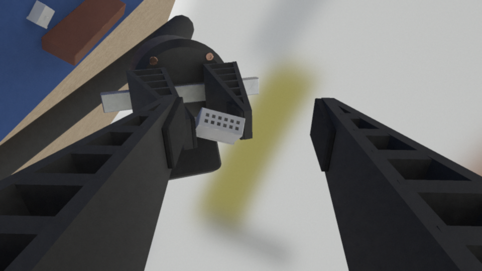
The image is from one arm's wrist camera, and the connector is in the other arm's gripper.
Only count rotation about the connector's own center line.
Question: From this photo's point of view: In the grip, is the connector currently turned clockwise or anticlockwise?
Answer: Clockwise

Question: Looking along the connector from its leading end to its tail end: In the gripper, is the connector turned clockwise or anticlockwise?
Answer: Clockwise

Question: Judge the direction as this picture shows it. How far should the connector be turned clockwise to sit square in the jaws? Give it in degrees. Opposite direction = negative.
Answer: -22.9
